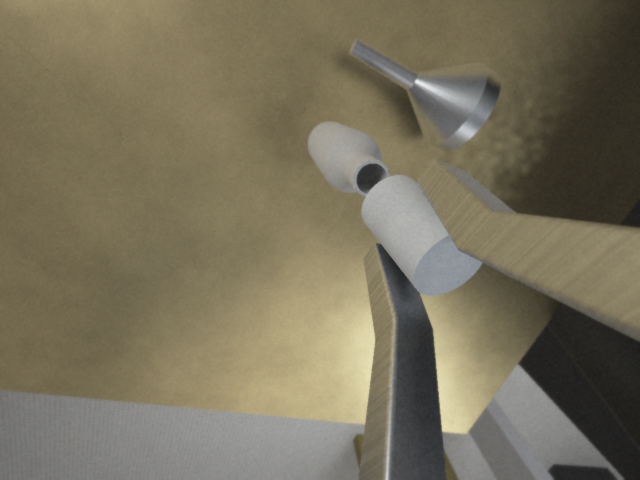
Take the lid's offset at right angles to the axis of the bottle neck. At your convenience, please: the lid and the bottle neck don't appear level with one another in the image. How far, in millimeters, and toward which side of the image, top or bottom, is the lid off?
Toward the bottom, 3.0 mm
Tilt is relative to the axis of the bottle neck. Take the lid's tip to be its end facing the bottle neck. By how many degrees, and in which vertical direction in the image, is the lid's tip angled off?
11° up
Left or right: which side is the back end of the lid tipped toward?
Right
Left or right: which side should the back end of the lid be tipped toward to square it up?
Left
